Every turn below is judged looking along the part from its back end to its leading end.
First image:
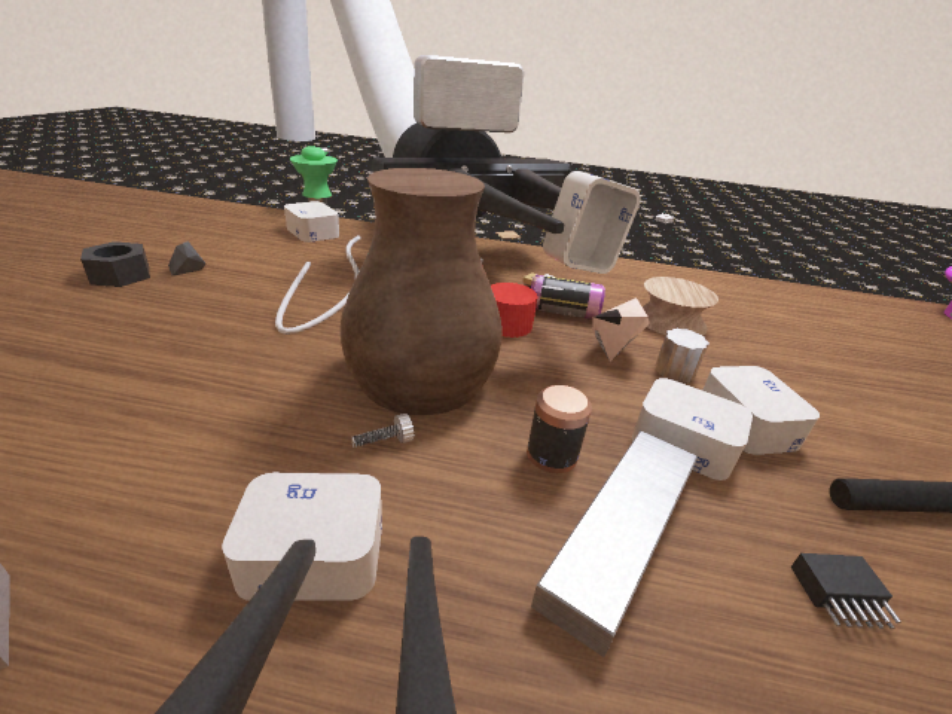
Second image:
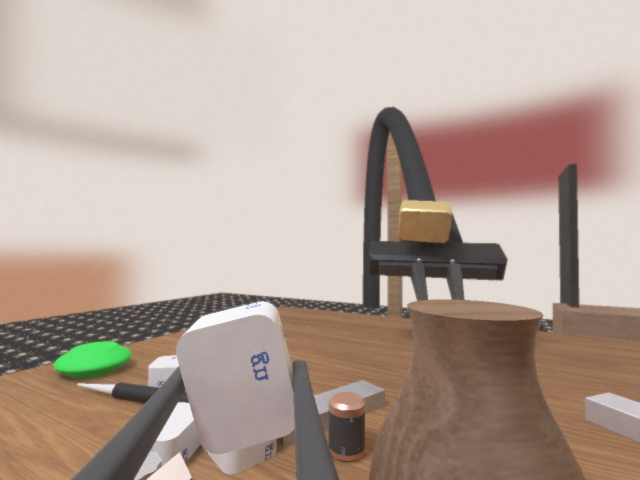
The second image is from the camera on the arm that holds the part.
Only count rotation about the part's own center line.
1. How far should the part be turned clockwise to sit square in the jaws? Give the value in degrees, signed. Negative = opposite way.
14

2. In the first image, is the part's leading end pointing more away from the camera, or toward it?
toward

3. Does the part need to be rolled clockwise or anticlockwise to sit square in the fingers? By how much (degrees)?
clockwise, 14 degrees
